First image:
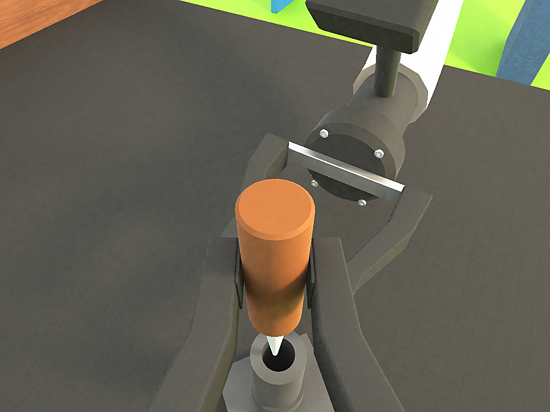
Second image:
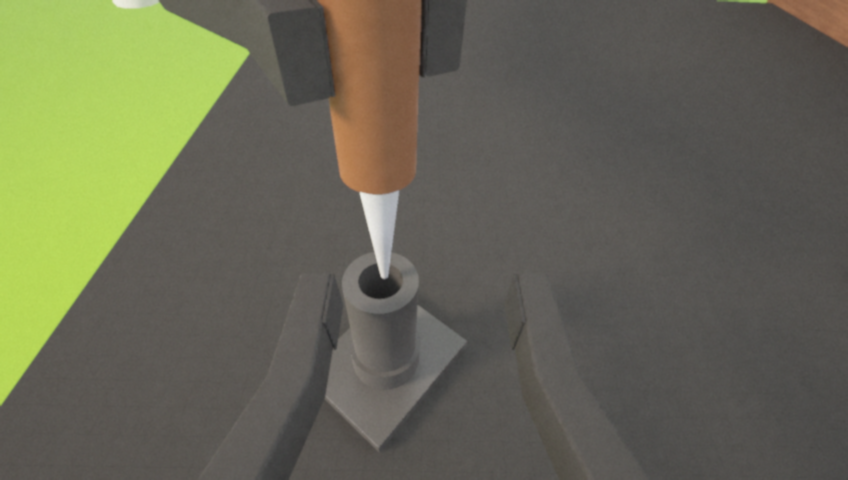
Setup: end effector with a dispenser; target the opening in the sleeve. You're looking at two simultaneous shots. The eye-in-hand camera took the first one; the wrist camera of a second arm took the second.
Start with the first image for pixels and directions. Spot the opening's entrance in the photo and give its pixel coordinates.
(278, 354)

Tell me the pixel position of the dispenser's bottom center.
(275, 352)

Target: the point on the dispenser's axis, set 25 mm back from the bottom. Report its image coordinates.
(275, 332)

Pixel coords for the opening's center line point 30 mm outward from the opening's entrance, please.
(278, 329)

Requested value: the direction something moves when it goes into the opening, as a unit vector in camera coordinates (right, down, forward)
[0.00, 0.64, 0.76]

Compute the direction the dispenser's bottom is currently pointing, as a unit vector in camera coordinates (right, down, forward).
[0.00, 0.64, 0.76]

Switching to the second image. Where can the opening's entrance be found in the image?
(380, 280)

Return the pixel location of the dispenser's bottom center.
(384, 275)

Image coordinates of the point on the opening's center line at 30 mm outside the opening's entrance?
(376, 219)

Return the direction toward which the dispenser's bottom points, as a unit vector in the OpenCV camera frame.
[-0.04, 0.67, 0.75]

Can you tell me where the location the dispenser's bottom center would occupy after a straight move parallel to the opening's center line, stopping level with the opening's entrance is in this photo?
(384, 278)

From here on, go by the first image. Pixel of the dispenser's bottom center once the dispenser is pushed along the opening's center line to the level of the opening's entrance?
(275, 354)

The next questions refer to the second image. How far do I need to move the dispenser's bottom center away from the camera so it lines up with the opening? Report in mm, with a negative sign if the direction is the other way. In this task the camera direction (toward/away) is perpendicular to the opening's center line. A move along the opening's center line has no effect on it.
-0.6

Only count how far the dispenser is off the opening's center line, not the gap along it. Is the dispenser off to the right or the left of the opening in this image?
The right

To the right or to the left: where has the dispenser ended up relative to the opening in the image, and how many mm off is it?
To the right, 1.5 mm
